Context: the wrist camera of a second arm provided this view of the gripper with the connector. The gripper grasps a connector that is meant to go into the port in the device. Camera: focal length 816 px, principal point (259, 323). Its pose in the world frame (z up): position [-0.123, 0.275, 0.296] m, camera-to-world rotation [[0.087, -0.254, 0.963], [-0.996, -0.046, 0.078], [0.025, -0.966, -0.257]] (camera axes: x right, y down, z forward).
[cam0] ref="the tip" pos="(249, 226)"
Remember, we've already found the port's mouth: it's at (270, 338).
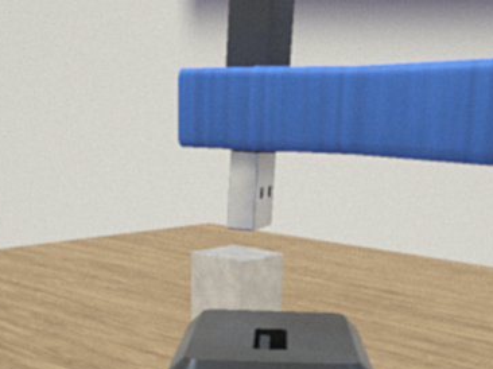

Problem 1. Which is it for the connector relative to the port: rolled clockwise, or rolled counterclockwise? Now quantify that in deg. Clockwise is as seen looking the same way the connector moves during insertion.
clockwise, 13 degrees
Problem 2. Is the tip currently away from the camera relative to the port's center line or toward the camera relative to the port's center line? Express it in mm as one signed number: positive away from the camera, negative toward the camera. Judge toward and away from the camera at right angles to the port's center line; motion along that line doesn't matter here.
11.3
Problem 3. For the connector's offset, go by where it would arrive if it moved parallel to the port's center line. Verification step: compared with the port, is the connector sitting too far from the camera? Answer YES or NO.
YES
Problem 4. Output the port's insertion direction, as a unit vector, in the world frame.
[-0.02, 0.00, -1.00]
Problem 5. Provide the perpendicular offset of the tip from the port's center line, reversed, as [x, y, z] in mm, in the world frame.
[-11.0, -4.6, 0.2]
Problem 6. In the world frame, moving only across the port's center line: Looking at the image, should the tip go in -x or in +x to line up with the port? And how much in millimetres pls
-x, 11.0 mm
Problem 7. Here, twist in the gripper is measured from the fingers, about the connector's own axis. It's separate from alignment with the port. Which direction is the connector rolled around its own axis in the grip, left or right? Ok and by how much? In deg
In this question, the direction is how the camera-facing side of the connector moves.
right, 13 degrees
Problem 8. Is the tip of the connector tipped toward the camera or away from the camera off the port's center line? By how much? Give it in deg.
toward, 1 degree
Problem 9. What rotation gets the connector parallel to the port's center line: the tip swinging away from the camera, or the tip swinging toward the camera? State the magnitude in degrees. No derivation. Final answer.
away, 1 degree
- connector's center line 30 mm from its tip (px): (261, 31)
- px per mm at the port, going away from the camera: 1.7
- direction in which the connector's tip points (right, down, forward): [-0.06, 0.97, 0.22]
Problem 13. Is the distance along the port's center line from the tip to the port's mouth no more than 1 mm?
no
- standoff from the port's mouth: 15.6 mm
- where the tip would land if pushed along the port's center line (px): (247, 320)
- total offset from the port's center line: 11.9 mm
